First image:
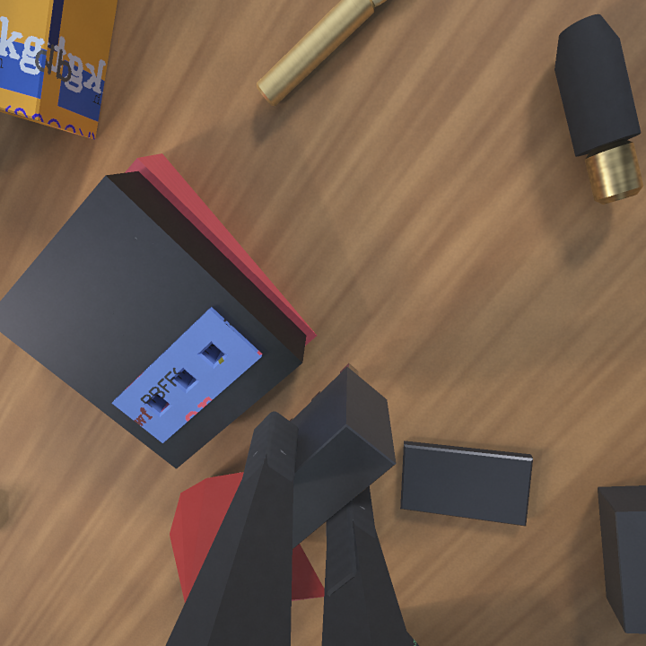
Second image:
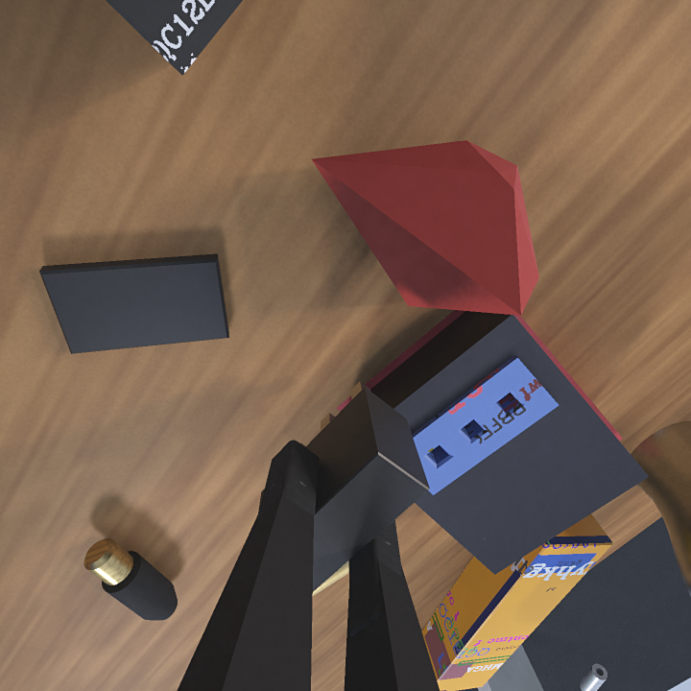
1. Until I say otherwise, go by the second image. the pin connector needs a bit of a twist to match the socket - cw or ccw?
cw
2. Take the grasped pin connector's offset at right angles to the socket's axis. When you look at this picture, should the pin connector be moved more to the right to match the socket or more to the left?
right
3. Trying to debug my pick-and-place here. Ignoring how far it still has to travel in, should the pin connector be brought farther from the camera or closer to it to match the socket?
Farther
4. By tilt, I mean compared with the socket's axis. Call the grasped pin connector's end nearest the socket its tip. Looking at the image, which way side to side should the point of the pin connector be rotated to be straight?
Right
